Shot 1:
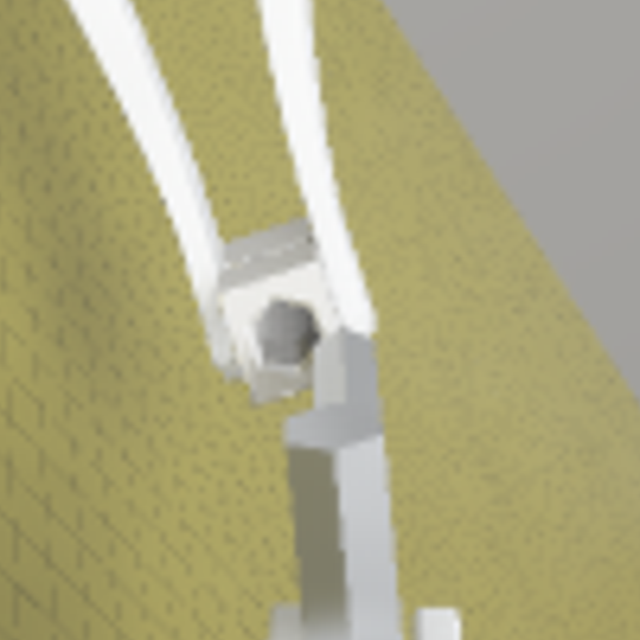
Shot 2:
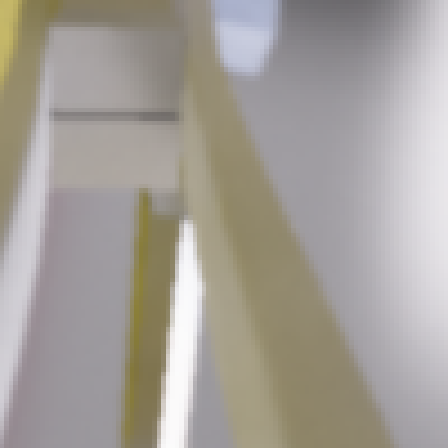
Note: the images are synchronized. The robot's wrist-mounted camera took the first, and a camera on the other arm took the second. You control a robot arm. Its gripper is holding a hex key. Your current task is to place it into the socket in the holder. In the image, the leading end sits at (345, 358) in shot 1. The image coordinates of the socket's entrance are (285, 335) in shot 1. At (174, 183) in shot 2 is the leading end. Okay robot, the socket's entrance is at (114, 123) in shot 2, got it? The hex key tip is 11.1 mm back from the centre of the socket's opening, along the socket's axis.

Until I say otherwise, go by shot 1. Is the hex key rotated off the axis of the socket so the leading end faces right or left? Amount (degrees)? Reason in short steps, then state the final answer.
Leading end at (345, 358)
50 mm back along its center line: (357, 594)
If it were straight, that would be at (359, 552)
The difference has a component of 3.6 px left
At about 11.69 px/mm, that's 3.6 / 11.69 = 0.3 mm
Its back end leans asin(0.3 / 50) = 0° that way
=> 0 degrees
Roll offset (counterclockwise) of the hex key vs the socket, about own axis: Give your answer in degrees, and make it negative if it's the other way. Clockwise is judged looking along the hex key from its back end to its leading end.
-13
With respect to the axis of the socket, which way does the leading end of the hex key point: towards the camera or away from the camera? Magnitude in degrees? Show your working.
Leading end at (345, 358)
50 mm back along its center line: (357, 594)
If it were straight, that would be at (359, 552)
The difference has a component of 42.4 px away from the camera
At about 11.73 px/mm, that's 42.4 / 11.73 = 3.6 mm
Its back end leans asin(3.6 / 50) = 4° that way, so its leading end points towards the camera
=> 4 degrees towards
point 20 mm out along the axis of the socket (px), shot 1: (284, 394)
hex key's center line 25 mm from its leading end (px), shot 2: (162, 309)
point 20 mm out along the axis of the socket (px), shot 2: (113, 246)
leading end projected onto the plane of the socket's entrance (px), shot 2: (177, 113)
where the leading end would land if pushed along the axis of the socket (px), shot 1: (342, 327)
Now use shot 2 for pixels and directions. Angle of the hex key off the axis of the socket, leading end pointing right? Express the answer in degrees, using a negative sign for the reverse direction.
2
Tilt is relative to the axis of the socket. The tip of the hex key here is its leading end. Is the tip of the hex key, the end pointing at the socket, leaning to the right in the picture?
Yes
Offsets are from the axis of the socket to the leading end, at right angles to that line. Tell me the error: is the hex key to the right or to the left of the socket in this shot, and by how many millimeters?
To the right, 6.7 millimeters
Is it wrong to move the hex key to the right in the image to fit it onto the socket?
Yes
